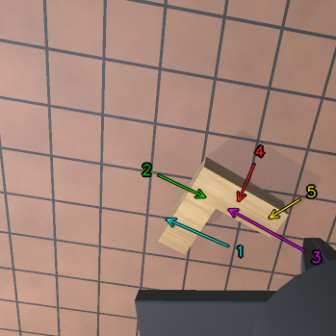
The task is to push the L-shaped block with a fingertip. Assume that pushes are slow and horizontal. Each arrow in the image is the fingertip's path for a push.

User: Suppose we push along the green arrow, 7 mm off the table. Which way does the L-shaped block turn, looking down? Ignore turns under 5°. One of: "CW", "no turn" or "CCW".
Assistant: no turn
